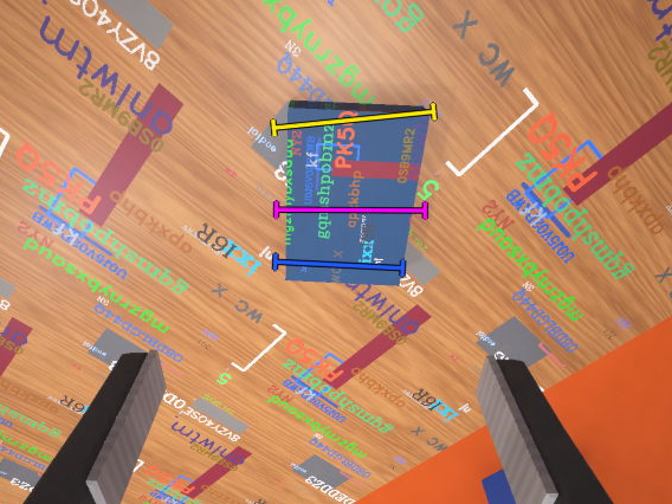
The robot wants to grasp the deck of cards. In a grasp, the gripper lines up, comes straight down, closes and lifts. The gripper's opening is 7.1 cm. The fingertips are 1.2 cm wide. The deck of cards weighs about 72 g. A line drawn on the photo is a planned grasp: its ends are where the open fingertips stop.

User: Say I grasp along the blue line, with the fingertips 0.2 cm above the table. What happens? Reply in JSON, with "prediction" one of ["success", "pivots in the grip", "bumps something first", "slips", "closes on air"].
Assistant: {"prediction": "success"}
